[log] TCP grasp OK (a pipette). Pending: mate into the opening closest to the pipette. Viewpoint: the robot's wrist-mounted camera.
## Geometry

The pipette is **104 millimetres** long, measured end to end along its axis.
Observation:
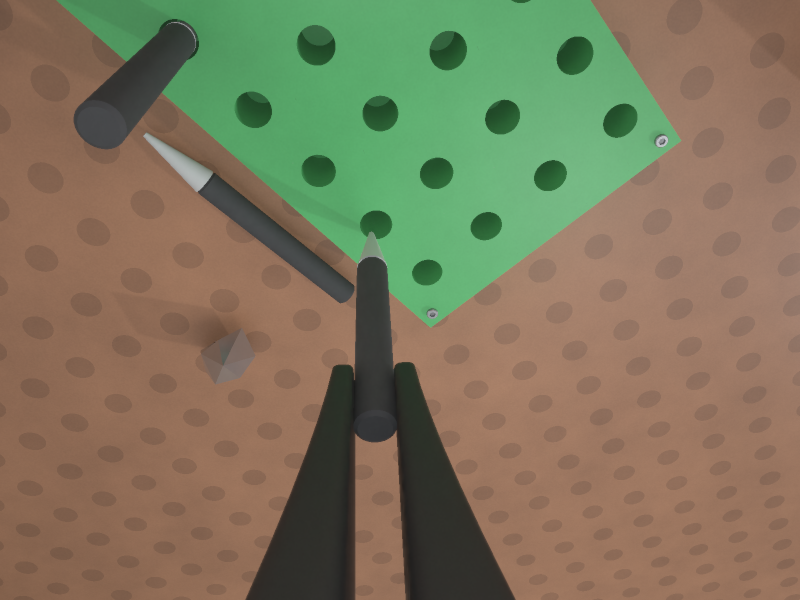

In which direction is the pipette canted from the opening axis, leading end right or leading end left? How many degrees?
right, 2°
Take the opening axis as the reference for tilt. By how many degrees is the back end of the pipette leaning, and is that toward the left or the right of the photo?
2°, toward the left.
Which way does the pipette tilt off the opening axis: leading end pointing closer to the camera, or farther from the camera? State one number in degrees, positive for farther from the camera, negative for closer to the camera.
3
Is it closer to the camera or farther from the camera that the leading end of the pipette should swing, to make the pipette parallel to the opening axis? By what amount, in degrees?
closer, 3°
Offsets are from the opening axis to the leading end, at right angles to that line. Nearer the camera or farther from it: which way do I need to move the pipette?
Nearer the camera.
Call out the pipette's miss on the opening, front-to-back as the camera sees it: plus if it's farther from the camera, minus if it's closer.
+3.5 mm
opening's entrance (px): (376, 225)
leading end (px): (371, 234)
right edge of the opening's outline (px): (392, 223)
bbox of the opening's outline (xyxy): [360, 210, 392, 239]
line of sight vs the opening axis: 28°
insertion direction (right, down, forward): [-0.08, -0.57, 0.82]
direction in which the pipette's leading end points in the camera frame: [-0.05, -0.53, 0.85]
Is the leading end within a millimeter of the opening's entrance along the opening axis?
yes
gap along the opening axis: 0.2 mm
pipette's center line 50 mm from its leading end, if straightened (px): (378, 312)
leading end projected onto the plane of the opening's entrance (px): (371, 233)
